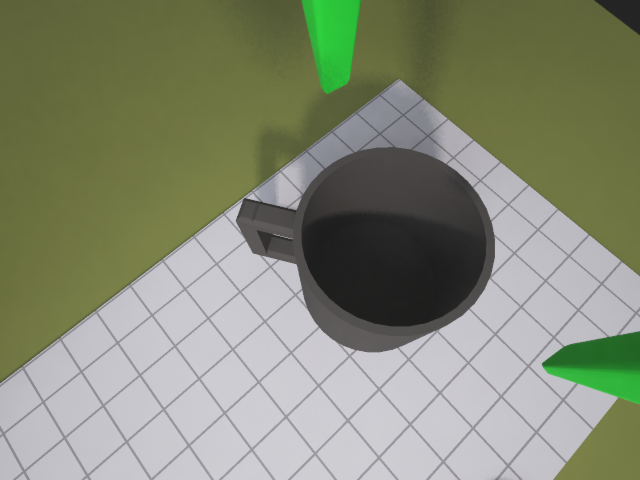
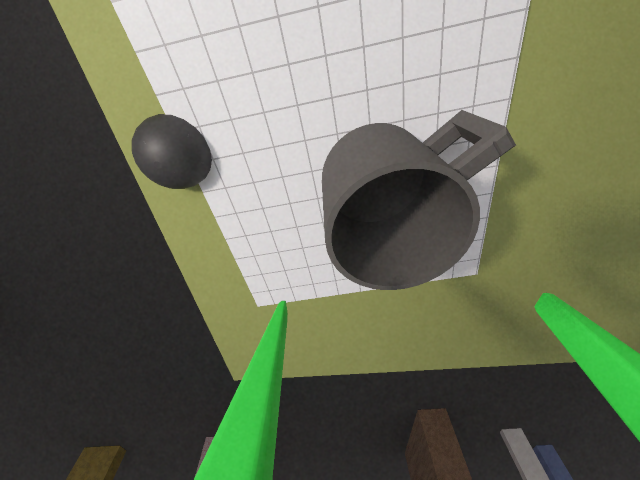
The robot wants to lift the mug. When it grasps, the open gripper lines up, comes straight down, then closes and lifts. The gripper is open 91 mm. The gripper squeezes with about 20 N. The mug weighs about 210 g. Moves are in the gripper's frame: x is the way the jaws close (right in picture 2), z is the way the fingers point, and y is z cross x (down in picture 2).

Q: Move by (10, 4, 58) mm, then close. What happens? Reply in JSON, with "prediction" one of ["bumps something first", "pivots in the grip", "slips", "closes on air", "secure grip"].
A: {"prediction": "secure grip"}

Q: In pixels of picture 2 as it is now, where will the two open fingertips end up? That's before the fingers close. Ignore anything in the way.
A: (314, 229) and (480, 224)

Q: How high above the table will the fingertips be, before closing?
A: 75 mm

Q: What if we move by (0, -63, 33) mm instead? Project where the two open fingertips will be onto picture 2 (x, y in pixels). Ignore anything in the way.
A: (277, 100) and (554, 91)

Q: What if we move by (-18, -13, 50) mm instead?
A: (255, 210) and (442, 204)
